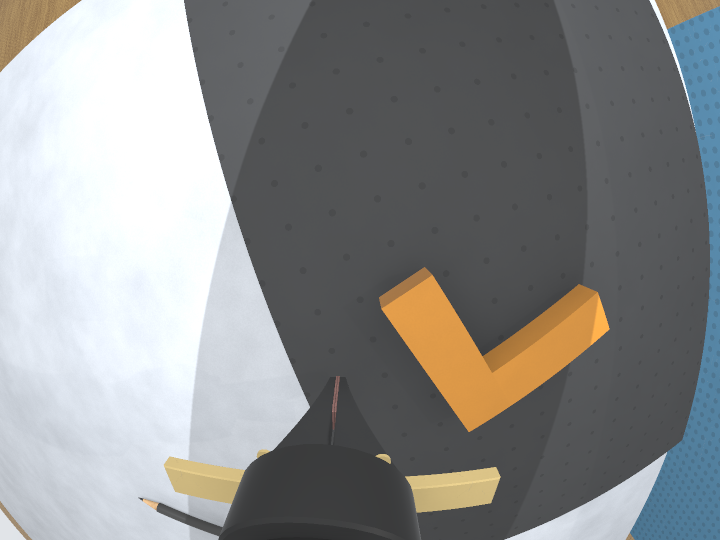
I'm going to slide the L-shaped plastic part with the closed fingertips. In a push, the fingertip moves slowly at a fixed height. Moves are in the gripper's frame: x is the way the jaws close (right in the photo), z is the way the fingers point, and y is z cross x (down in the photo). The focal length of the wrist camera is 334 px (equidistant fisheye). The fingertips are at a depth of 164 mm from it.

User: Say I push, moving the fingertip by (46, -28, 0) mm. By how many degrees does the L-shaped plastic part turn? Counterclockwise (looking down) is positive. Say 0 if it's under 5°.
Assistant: -11
